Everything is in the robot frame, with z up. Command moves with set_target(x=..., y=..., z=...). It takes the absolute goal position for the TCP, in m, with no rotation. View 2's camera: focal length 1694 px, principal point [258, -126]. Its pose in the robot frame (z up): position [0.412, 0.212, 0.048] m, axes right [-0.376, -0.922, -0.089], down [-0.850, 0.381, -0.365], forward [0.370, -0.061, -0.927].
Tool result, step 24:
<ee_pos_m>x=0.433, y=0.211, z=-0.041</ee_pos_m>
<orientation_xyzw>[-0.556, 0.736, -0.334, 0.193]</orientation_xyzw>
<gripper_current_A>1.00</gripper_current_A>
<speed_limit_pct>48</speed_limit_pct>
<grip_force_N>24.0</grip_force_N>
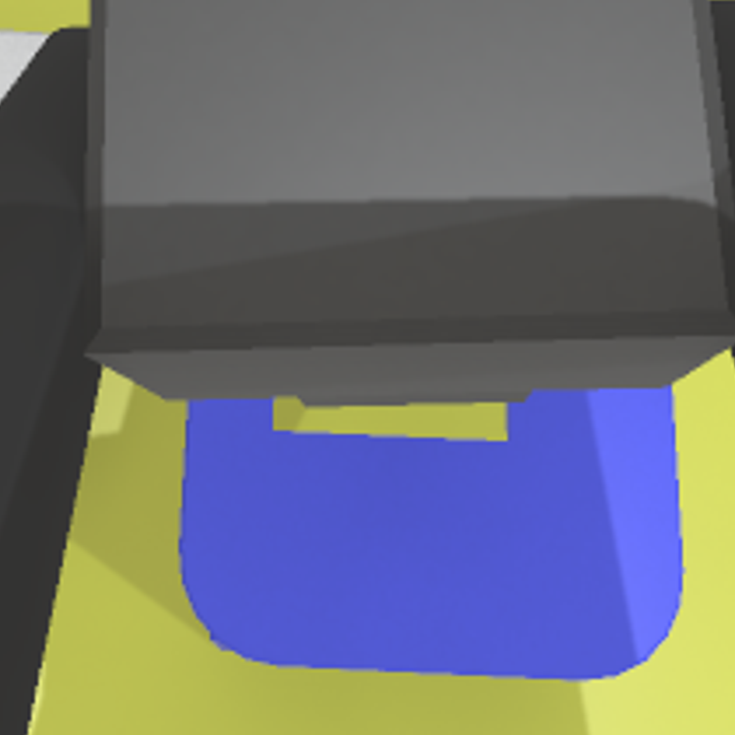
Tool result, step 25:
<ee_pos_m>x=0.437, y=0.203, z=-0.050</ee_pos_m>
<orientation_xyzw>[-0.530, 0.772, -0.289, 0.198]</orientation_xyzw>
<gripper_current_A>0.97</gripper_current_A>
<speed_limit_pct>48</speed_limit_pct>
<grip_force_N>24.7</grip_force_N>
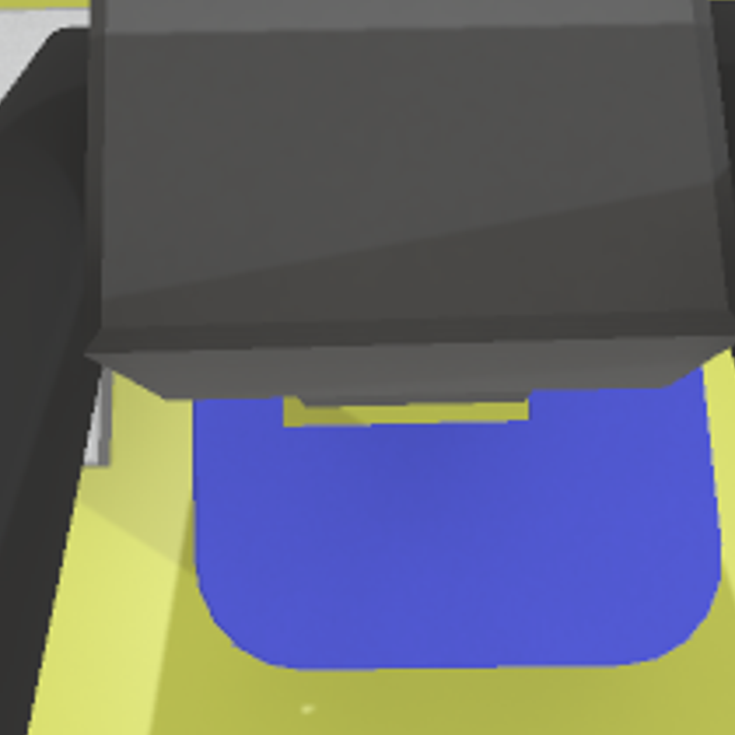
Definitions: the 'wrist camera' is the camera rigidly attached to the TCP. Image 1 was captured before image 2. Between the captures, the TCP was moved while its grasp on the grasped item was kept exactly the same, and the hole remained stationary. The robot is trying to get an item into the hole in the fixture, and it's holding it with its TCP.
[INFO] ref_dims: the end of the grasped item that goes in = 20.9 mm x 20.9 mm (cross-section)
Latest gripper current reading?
0.97 A

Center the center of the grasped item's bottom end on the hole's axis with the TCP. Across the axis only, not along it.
set_target(x=0.437, y=0.204, z=-0.050)

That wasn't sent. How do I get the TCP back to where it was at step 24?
set_target(x=0.433, y=0.211, z=-0.041)
